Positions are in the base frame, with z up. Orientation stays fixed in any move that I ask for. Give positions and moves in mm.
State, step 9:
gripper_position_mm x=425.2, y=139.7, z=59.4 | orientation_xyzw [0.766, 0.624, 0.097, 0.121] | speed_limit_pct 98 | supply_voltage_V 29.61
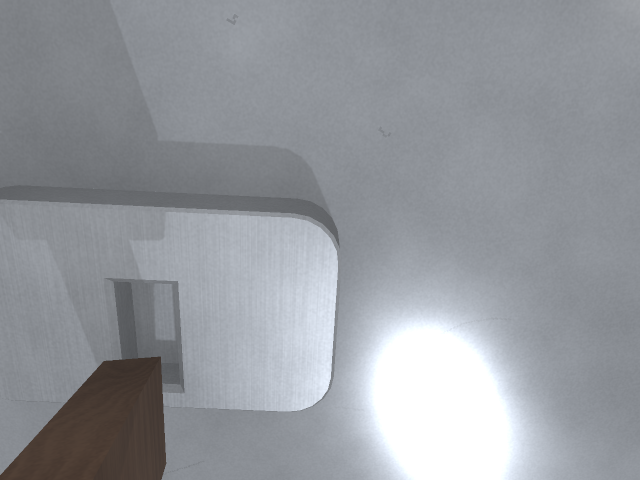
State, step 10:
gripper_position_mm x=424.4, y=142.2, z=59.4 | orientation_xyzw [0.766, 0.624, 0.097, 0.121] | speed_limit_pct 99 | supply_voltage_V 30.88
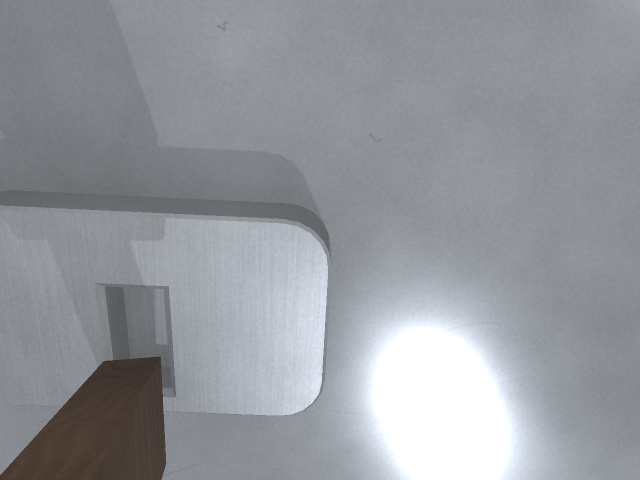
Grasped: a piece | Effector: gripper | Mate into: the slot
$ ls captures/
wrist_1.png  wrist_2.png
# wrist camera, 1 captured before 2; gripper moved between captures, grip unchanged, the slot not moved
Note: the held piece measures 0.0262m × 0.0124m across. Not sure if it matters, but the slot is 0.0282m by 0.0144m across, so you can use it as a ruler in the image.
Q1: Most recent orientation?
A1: [0.766, 0.624, 0.097, 0.121]
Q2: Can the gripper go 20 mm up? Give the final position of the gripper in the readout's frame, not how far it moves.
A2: x=424.4, y=142.2, z=79.4
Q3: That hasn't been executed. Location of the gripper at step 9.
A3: x=425.2, y=139.7, z=59.4
